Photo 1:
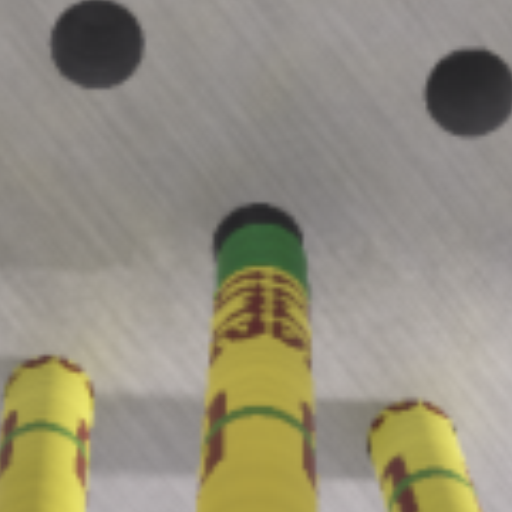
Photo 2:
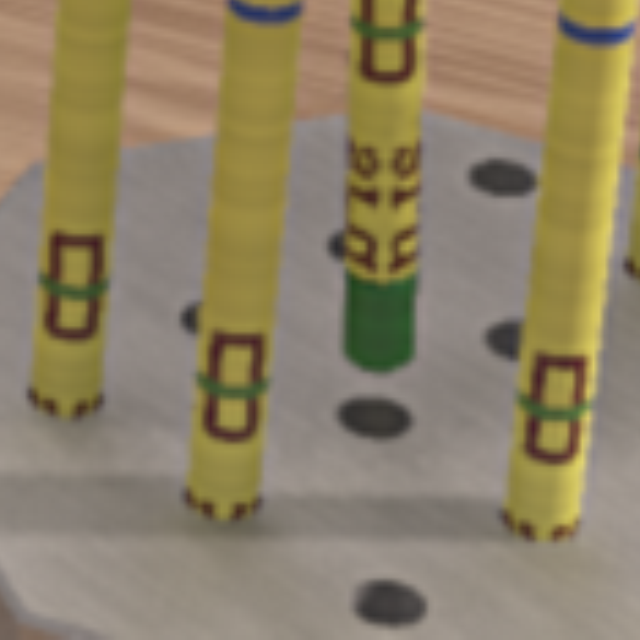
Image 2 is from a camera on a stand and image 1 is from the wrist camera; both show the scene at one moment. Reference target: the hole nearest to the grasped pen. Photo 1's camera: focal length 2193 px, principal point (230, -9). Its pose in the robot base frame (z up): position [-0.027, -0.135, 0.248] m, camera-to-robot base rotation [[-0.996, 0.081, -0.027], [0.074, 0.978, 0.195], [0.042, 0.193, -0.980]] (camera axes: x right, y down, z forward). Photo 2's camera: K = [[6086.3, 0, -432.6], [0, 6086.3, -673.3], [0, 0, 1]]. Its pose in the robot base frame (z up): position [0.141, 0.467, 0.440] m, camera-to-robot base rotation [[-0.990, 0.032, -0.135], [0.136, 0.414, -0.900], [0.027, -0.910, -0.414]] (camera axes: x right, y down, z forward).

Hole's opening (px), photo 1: (257, 247)
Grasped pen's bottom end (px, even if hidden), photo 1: (262, 263)
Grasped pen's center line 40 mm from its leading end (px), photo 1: (258, 443)
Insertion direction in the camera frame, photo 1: [-0.04, -0.19, 0.98]
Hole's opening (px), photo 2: (374, 417)
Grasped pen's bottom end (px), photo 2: (378, 358)
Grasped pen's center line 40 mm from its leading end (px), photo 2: (386, 44)
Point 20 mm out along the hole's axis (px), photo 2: (389, 263)
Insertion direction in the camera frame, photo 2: [-0.03, 0.91, 0.41]
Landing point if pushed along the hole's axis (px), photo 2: (373, 413)
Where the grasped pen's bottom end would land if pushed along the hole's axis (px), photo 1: (257, 238)
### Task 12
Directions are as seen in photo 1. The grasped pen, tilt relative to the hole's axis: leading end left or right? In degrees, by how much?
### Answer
Right, 4°
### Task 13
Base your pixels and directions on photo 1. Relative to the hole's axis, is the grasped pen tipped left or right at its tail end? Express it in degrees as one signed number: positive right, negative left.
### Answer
-4
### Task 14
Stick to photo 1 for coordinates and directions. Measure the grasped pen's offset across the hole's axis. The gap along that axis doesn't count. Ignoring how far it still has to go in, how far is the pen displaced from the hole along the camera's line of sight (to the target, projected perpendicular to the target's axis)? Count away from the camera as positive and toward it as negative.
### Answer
-0.8 mm
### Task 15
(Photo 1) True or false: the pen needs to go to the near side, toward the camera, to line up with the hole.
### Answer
False
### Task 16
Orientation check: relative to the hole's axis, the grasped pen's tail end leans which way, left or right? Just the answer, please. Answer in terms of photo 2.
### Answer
Left
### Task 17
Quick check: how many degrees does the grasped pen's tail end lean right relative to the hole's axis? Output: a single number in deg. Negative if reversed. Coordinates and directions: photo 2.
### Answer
-3
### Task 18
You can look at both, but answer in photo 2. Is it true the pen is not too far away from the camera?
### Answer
No
